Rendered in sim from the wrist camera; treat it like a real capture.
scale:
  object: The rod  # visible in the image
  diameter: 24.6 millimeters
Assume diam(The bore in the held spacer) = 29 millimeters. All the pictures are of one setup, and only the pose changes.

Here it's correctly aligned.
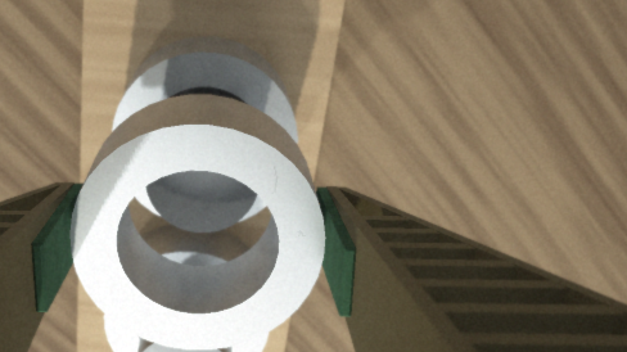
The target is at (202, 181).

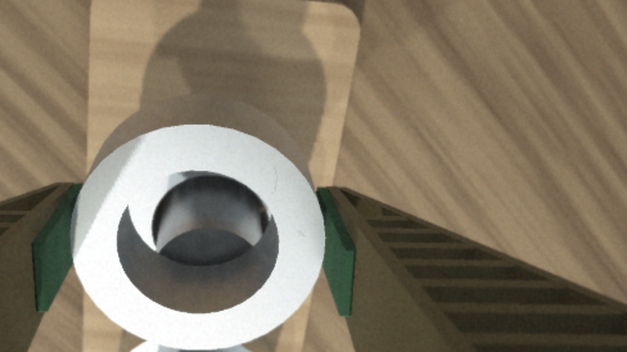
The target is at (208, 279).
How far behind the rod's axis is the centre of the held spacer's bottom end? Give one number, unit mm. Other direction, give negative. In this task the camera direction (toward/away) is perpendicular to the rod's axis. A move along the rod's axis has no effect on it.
-18.5
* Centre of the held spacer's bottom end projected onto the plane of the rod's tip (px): (200, 200)
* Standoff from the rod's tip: 1.6 mm

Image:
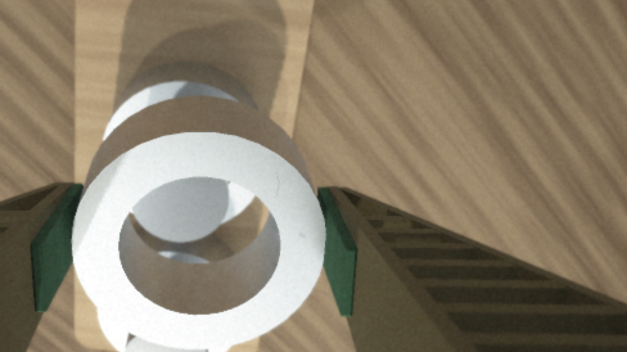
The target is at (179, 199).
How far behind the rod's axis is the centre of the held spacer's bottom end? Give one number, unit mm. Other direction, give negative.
-15.6
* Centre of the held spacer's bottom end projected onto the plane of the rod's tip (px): (202, 143)
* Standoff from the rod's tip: 29.4 mm

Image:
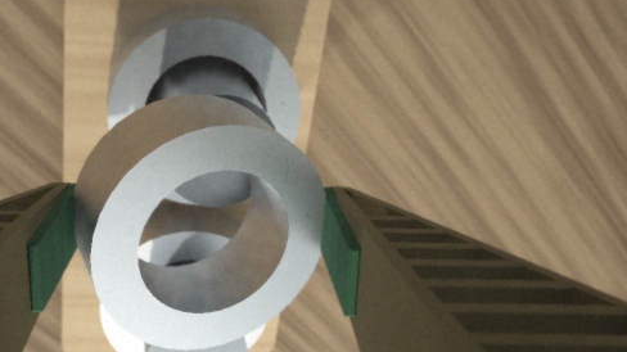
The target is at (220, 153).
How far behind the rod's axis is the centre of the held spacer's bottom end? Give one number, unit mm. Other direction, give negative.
+5.7
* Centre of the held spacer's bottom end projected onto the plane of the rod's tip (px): (181, 191)
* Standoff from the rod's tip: 6.0 mm

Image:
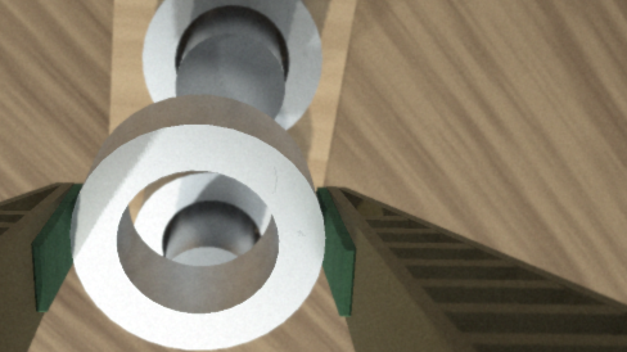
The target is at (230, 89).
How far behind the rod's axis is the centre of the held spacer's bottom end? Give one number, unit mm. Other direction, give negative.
+16.7
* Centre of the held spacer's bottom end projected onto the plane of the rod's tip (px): (207, 156)
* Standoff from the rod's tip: 25.6 mm

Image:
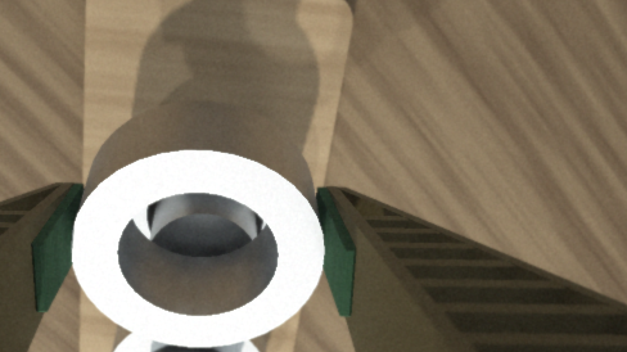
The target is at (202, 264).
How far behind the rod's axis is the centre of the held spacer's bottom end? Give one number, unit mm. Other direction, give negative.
-17.5
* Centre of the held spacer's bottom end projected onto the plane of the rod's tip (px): (201, 190)
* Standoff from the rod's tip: 5.1 mm

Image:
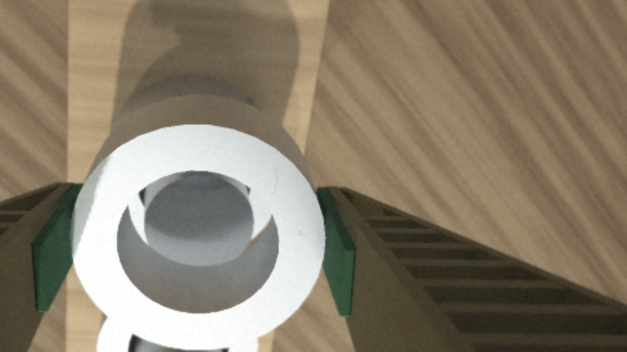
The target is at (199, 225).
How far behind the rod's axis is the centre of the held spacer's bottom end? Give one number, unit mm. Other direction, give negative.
-11.4
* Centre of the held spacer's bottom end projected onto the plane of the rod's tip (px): (197, 179)
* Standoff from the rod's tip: 11.7 mm

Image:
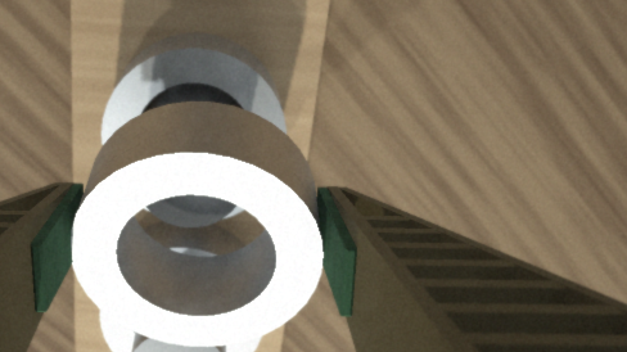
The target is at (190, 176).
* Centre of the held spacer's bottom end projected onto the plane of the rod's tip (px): (203, 177)
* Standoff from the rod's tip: 12.4 mm
